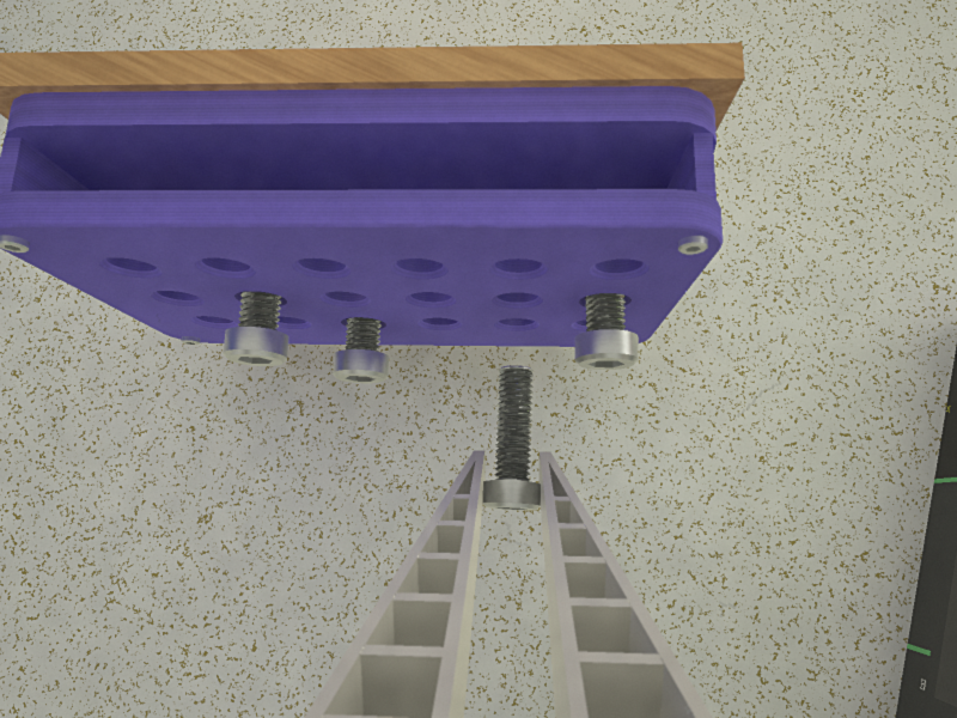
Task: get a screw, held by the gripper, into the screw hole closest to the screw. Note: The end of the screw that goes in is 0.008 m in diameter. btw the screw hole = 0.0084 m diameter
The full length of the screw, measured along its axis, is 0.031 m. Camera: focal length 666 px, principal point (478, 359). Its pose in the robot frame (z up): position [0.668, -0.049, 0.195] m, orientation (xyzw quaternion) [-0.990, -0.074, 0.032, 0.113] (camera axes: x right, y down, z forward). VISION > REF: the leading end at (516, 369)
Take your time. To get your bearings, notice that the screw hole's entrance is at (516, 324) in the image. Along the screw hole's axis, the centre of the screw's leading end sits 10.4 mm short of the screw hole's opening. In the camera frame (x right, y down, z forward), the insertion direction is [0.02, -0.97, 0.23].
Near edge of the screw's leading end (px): (516, 365)
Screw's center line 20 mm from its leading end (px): (512, 458)
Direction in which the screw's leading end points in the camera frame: [0.05, -0.96, 0.27]
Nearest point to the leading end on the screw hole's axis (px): (516, 369)
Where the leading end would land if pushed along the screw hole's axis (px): (516, 324)
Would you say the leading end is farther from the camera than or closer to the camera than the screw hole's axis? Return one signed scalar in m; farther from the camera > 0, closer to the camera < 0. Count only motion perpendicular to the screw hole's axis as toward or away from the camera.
0.0000
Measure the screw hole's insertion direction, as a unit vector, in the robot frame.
[-0.13, 0.99, 0.00]
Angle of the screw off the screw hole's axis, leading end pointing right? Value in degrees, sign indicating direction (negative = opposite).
2
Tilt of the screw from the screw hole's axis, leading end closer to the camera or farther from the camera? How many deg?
3 degrees farther
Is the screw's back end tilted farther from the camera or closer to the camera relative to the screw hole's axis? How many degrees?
3 degrees closer
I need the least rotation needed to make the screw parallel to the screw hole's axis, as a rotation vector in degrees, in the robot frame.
[3, 0, 2]
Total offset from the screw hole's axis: 0.0000 m
